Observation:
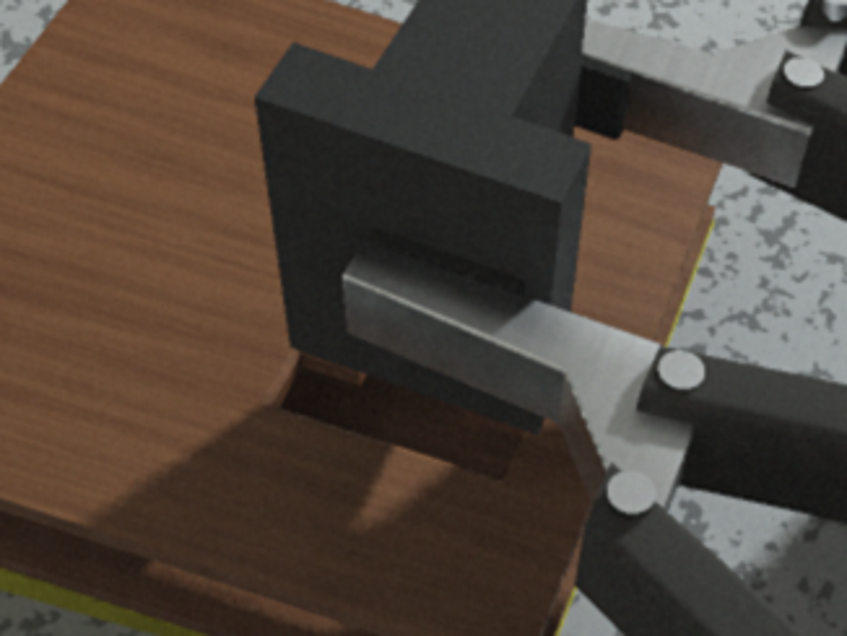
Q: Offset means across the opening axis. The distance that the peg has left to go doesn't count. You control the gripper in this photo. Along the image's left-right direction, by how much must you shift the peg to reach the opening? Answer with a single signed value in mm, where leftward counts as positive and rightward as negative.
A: +4.1 mm
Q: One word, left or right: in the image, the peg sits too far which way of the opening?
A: right
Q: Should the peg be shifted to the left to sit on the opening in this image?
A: Yes
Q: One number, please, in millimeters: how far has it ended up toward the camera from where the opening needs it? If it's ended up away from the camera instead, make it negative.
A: +4.4 mm
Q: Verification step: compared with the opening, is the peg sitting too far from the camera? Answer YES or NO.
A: NO
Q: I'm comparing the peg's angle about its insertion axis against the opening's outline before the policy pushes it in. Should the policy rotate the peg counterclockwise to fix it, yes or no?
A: Yes.
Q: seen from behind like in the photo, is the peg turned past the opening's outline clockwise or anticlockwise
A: clockwise
